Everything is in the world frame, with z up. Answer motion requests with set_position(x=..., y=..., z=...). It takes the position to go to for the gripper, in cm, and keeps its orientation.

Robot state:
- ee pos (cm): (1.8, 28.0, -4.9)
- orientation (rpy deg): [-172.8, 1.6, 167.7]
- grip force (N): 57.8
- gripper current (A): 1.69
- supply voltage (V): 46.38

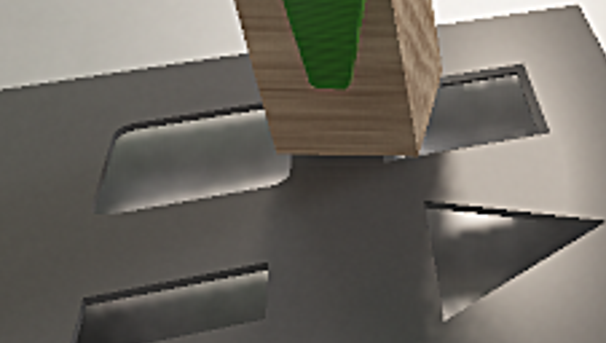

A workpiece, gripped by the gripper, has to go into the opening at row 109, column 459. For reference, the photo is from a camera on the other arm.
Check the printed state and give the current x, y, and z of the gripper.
(1.8, 28.0, -4.9)
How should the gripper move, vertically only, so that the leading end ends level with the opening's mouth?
set_position(x=1.8, y=28.0, z=-5.3)
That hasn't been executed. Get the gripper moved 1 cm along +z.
set_position(x=1.8, y=28.0, z=-3.9)
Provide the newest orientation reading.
[-172.8, 1.6, 167.7]
